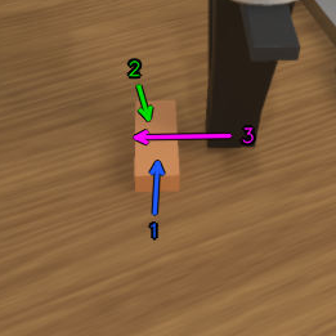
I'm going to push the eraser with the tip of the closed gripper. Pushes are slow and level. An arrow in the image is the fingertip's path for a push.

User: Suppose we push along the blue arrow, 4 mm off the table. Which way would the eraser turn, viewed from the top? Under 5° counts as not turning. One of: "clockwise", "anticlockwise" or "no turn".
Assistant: no turn
